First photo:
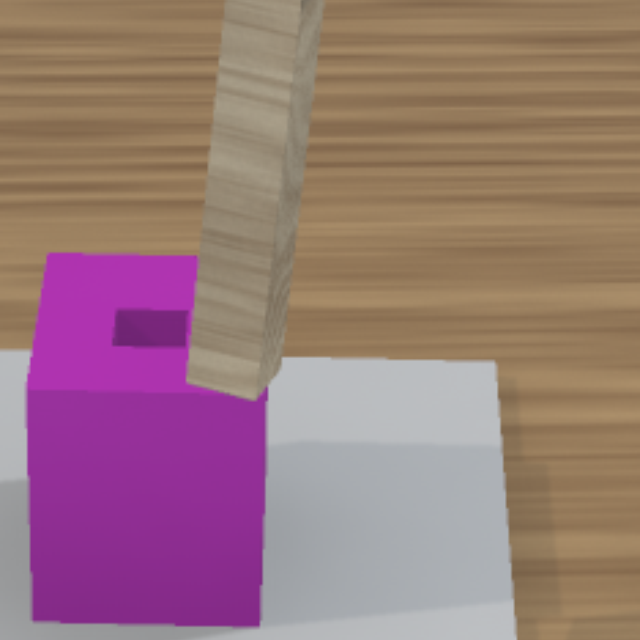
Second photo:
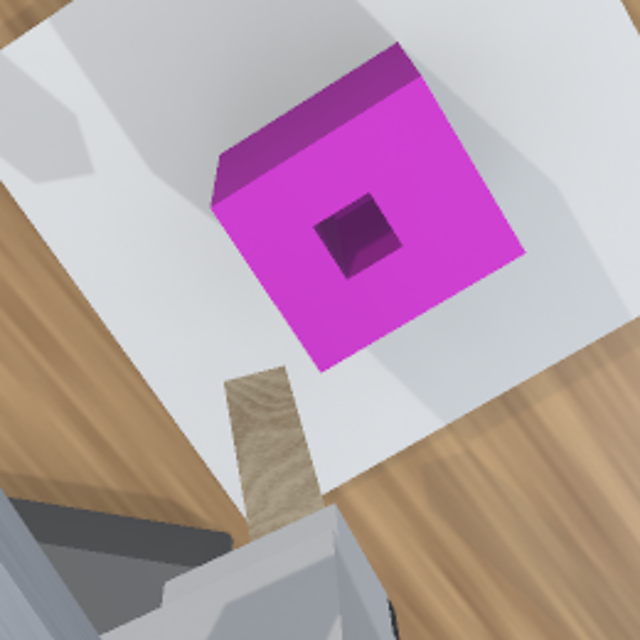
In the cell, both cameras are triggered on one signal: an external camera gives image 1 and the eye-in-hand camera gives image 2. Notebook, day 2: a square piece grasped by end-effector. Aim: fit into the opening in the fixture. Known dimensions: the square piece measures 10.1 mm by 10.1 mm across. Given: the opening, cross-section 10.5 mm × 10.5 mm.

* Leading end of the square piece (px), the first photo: (233, 378)
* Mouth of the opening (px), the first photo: (150, 328)
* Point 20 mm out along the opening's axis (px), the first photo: (149, 206)
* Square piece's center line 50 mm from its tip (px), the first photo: (271, 36)
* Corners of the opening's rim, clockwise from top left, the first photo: (116, 308), (188, 310), (185, 348), (111, 346)
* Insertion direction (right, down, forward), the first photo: [-0.02, 0.85, 0.53]
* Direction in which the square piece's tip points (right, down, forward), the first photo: [-0.11, 0.88, 0.46]
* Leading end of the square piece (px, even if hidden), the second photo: (261, 400)
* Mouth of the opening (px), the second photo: (358, 236)
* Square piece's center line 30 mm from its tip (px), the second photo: (282, 490)
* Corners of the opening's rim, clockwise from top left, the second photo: (312, 226), (369, 192), (403, 246), (347, 279)
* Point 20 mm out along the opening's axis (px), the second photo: (366, 273)
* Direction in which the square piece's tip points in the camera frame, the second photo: [-0.10, -0.38, 0.92]
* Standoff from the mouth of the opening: 8 mm
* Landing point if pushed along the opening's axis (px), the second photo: (261, 381)
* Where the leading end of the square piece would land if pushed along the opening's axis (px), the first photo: (232, 429)
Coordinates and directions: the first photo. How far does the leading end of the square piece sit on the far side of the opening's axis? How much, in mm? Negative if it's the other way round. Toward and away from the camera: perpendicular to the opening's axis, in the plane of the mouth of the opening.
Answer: -27
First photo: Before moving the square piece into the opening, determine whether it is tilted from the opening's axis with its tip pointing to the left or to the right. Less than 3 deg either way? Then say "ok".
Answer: Left
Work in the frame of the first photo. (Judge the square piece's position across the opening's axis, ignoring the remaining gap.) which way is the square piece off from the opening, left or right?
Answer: right
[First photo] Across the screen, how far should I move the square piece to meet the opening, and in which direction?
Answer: 12 mm to the left
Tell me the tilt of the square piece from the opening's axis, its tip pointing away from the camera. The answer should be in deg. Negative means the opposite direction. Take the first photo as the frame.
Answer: -4
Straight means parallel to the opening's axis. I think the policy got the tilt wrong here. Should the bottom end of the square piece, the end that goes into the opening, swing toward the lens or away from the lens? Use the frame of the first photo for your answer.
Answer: away
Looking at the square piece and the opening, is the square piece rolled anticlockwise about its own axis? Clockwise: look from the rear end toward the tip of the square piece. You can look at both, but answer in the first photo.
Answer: No
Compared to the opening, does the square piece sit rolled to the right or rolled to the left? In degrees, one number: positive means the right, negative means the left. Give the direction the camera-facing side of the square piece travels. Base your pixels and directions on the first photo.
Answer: -19
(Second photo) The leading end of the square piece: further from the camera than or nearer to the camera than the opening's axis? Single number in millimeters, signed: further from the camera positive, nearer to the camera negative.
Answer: 23
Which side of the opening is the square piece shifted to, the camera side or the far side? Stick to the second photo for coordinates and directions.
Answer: The far side, 23 mm.
